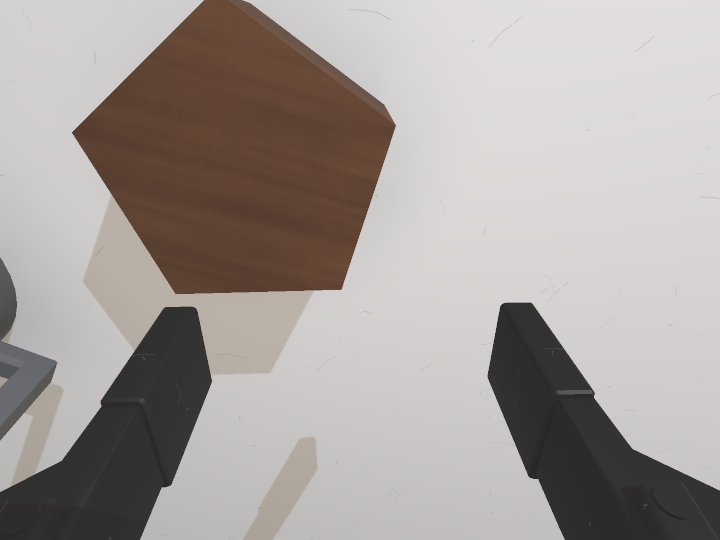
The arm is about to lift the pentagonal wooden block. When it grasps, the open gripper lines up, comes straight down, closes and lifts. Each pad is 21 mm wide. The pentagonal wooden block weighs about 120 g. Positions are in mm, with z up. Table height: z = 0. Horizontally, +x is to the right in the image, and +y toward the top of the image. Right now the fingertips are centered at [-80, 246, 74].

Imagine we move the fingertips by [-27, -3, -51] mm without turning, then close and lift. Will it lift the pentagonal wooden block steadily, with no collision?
Yes.

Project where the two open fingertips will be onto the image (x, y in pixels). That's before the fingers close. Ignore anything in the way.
[172, 263] and [373, 260]

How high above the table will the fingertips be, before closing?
23 mm
